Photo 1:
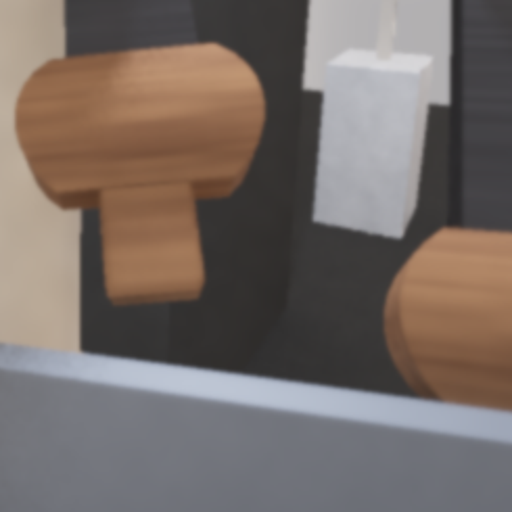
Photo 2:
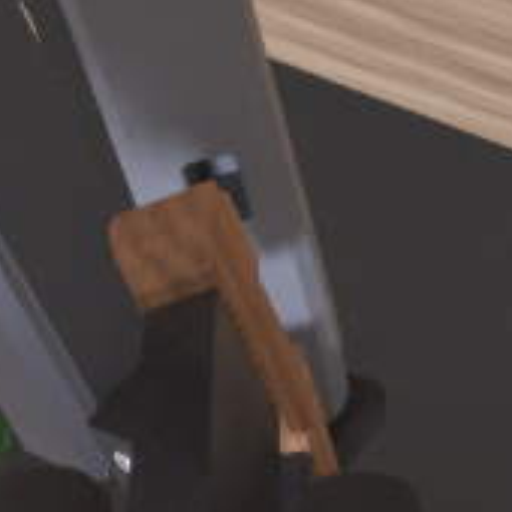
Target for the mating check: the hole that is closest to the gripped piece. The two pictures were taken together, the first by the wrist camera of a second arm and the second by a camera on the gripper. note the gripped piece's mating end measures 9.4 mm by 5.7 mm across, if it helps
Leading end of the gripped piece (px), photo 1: [156, 298]
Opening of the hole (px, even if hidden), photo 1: [148, 366]
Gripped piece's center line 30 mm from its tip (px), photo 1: [128, 29]
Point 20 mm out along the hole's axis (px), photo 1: [170, 164]
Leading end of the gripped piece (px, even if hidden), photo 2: [219, 230]
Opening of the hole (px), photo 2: [217, 195]
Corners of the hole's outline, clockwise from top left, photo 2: [181, 167], [233, 156], [253, 221], [203, 232]
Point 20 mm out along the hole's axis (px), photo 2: [223, 319]
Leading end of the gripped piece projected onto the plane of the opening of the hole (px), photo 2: [217, 195]
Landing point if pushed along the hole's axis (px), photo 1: [148, 366]
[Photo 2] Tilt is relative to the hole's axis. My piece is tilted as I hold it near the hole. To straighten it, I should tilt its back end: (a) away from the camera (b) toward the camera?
a
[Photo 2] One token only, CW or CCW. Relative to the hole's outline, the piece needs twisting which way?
CW
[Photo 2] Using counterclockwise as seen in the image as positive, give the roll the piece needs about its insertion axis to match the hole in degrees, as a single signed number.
-9
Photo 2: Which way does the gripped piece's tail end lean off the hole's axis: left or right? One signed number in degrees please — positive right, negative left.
-2
